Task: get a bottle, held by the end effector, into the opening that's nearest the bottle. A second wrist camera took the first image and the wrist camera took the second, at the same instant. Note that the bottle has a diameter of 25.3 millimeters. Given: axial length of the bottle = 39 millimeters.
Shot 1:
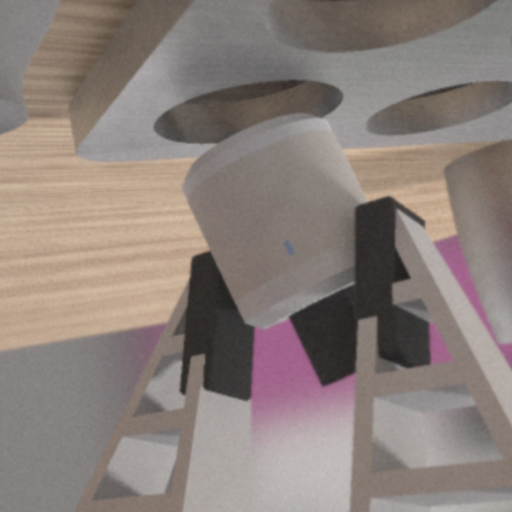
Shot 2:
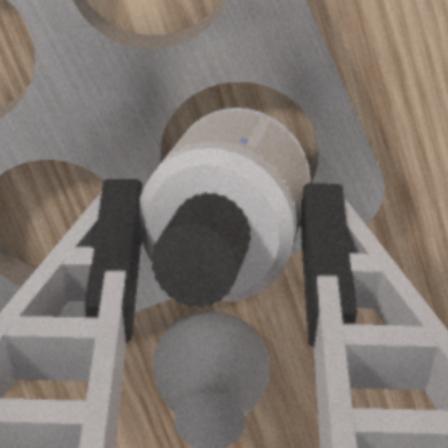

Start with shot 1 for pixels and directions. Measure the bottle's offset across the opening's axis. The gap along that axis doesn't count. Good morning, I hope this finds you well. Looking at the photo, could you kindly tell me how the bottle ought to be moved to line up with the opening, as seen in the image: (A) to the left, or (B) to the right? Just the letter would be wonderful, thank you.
B

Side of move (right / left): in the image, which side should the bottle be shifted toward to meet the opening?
Right

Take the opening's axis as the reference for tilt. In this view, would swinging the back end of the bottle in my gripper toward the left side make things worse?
No

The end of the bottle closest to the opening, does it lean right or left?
It leans left.
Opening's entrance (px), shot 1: (250, 114)
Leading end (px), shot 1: (251, 146)
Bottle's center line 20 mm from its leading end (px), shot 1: (306, 259)
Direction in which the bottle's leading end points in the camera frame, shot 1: [-0.44, -0.89, 0.07]
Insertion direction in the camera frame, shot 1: [-0.21, -0.97, 0.10]
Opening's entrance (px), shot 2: (239, 155)
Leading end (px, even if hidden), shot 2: (242, 171)
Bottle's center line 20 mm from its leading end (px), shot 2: (220, 214)
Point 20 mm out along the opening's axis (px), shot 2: (240, 212)
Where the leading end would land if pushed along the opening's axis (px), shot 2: (242, 158)
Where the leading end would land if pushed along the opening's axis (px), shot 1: (244, 115)

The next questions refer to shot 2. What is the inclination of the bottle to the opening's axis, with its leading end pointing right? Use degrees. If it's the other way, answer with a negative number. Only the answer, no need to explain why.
11.1

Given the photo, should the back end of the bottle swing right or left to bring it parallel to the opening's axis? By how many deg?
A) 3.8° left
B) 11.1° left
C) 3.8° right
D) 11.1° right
D
